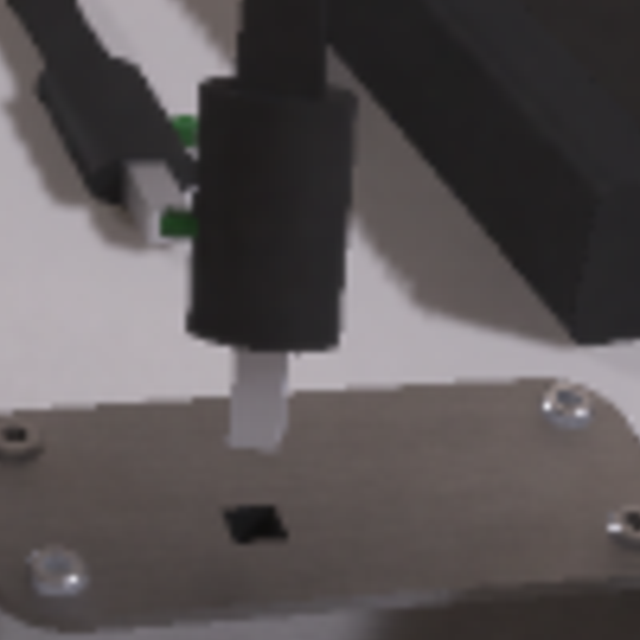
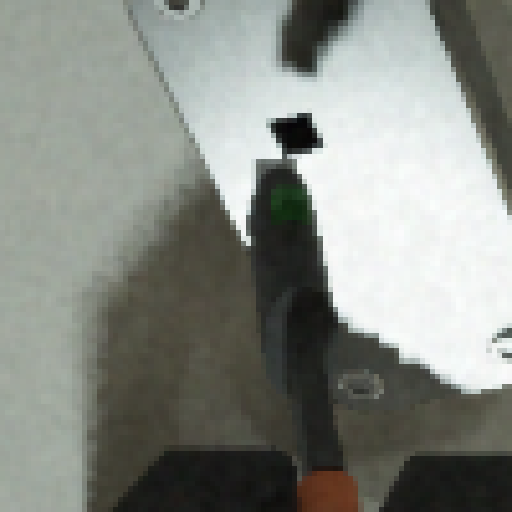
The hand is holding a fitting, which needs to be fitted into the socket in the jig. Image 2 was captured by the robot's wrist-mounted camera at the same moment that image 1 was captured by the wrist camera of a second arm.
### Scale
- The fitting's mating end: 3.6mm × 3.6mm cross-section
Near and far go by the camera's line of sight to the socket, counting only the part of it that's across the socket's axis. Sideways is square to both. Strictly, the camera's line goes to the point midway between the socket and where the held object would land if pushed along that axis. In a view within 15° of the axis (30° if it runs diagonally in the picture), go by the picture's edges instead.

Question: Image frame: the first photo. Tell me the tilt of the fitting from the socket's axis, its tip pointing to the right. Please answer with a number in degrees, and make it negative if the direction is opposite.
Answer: 3
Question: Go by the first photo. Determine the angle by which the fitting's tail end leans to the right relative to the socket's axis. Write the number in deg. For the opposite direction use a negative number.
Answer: -3
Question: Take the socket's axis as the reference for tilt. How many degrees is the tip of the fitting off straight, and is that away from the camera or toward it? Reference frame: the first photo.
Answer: 13°, toward the camera
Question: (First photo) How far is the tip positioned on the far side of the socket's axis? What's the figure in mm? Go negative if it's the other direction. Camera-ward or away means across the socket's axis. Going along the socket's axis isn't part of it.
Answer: -0.8
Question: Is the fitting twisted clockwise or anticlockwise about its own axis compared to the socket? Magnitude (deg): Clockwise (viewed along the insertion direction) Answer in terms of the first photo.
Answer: Can't tell exactly from this view: somewhere between 37° clockwise and 6° clockwise. A closer look or another angle would help.
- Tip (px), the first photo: (255, 439)
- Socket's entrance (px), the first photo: (254, 523)
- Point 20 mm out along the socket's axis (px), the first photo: (284, 302)
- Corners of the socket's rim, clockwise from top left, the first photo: (220, 508), (273, 504), (288, 539), (234, 543)
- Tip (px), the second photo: (274, 176)
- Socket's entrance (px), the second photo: (296, 135)
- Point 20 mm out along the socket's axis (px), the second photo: (264, 258)
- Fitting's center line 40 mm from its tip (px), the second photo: (317, 449)
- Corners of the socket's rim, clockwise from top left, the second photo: (266, 121), (309, 111), (326, 148), (283, 158)
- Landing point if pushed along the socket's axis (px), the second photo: (287, 127)
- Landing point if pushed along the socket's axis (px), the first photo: (243, 529)
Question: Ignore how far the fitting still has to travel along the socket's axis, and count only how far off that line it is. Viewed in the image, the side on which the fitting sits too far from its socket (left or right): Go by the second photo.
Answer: Left
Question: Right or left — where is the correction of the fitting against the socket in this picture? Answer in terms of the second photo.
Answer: Right
